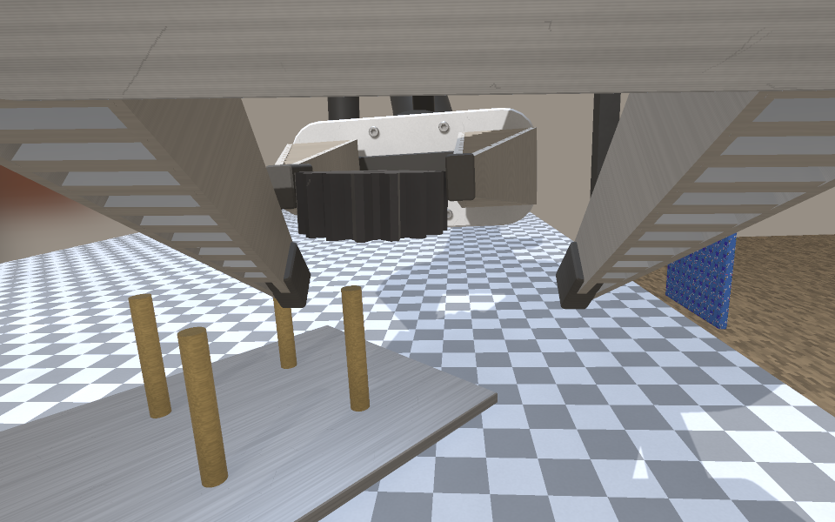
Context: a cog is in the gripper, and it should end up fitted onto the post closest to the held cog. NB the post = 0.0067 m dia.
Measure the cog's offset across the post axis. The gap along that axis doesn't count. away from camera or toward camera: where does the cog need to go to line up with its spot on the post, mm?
away from camera, 8.0 mm

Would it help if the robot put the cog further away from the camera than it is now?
Yes

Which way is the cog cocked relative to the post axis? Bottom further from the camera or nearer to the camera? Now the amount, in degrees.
0°

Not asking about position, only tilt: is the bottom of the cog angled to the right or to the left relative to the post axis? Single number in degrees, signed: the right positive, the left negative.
-2

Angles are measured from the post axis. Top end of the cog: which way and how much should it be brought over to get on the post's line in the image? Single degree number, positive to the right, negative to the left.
-2°
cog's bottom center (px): x=374, y=229
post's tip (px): x=351, y=288
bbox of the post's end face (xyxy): [340, 285, 361, 291]
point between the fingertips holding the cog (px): x=367, y=182
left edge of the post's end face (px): x=340, y=288
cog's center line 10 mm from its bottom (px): x=373, y=196
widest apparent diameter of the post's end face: 21 px
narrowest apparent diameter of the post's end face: 5 px
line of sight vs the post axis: 75°
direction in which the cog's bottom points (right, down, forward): [0.01, 0.98, 0.21]
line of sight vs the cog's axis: 82°
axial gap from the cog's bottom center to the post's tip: 20.1 mm
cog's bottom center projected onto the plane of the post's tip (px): x=378, y=292
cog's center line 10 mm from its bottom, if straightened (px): x=371, y=196
